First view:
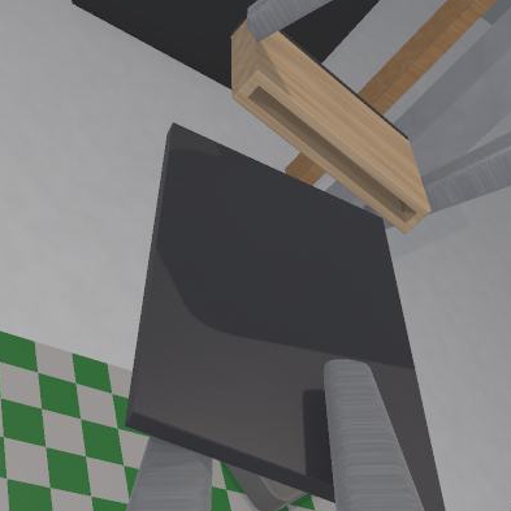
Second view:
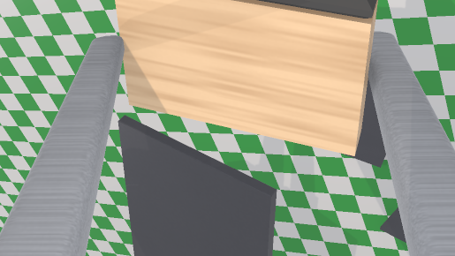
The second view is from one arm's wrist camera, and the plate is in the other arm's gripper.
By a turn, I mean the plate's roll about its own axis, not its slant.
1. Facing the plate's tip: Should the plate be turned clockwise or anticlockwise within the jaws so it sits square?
clockwise
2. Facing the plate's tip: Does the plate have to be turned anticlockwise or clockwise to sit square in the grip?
clockwise
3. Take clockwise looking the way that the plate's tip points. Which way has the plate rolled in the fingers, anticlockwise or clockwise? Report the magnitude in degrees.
29° clockwise
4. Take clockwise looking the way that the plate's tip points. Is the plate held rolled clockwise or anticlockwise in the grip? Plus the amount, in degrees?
29° clockwise
